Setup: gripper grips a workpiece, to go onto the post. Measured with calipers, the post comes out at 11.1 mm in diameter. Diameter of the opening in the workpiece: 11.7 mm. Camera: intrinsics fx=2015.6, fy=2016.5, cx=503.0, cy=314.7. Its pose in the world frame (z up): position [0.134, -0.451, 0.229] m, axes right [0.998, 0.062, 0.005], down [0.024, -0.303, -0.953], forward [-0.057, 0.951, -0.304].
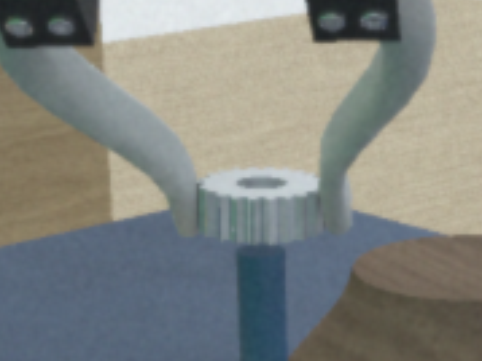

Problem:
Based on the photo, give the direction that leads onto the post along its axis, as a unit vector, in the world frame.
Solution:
[0.00, 0.00, -1.00]
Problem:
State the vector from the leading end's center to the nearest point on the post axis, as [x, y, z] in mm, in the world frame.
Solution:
[0.3, -4.1, 0.0]
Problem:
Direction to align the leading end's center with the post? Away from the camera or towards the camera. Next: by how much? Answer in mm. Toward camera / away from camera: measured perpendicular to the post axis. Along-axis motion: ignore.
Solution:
Unclear from this view: probably between 9.0 mm towards and 1.0 mm away. I'd look again from closer, or from another side.
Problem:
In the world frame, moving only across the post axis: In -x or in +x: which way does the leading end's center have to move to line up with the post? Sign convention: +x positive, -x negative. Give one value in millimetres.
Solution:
0.3
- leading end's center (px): (261, 227)
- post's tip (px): (260, 250)
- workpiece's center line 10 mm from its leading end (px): (261, 184)
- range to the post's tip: 45.9 cm
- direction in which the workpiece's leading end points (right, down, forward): [-0.03, 0.95, 0.30]
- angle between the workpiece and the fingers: 44°
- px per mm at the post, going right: 4.5
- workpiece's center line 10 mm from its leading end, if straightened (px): (260, 184)
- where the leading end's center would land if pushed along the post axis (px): (262, 245)
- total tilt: 1°
